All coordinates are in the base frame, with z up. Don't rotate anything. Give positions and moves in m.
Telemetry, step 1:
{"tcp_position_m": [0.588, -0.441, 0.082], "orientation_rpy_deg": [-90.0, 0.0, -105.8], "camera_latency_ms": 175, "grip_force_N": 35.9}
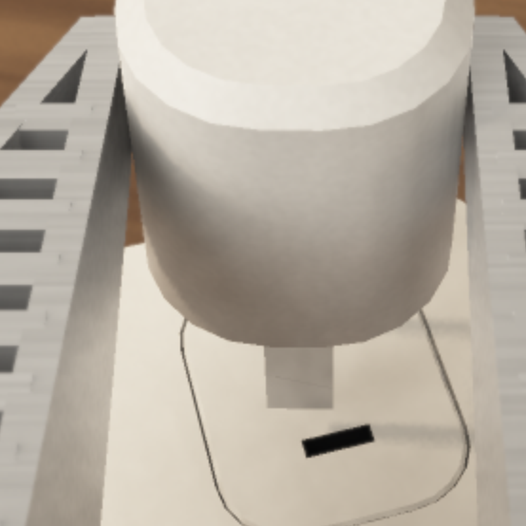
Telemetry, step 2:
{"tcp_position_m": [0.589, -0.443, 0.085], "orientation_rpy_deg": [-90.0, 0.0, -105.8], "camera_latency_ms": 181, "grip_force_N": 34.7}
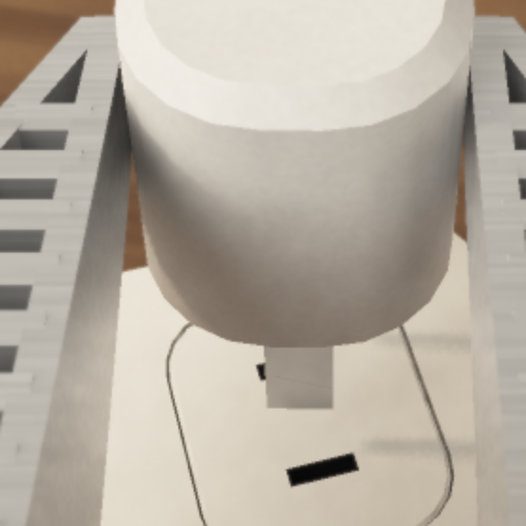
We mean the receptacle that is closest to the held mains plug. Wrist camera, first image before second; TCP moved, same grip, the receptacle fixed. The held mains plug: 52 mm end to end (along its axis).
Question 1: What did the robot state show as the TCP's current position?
[0.589, -0.443, 0.085]
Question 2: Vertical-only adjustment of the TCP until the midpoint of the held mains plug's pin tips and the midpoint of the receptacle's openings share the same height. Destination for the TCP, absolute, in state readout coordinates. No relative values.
[0.589, -0.443, 0.078]
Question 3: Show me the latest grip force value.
34.7 N
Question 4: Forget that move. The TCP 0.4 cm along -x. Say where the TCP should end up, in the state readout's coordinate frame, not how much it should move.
[0.585, -0.443, 0.085]
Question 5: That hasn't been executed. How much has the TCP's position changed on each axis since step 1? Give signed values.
[0.001, -0.002, 0.003]
